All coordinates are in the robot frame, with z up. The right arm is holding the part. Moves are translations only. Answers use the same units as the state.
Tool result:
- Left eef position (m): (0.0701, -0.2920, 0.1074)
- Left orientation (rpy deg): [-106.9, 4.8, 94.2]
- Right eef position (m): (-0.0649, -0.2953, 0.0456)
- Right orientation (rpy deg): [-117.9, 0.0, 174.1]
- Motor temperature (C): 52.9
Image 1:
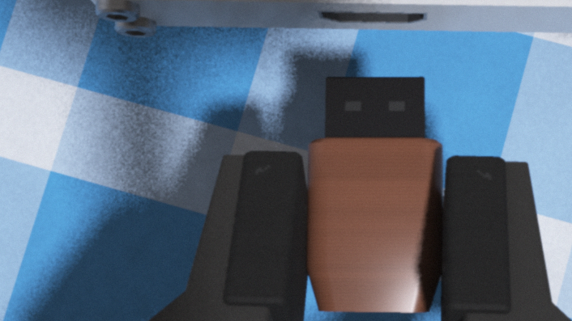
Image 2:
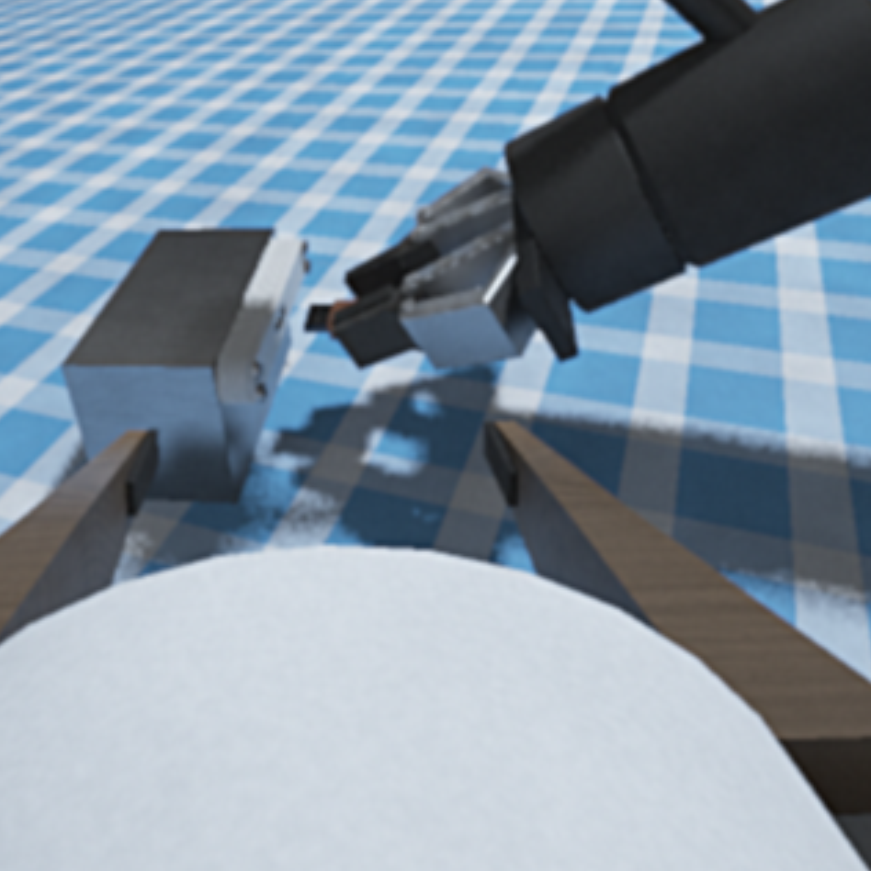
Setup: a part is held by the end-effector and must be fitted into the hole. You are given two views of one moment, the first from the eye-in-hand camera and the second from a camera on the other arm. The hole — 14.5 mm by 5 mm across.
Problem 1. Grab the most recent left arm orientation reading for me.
[-106.9, 4.8, 94.2]
